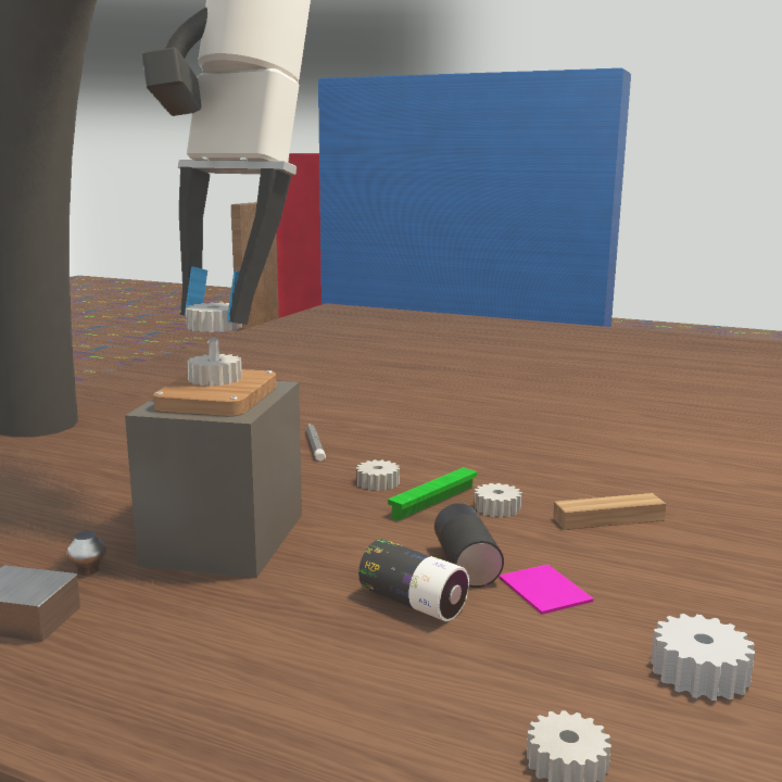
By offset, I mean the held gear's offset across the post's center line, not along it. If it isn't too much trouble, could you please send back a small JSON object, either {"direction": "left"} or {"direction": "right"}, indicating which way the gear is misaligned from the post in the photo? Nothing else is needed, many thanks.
{"direction": "right"}

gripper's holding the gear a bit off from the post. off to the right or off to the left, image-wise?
to the right

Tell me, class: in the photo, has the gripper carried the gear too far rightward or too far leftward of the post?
It has carried it too far rightward.
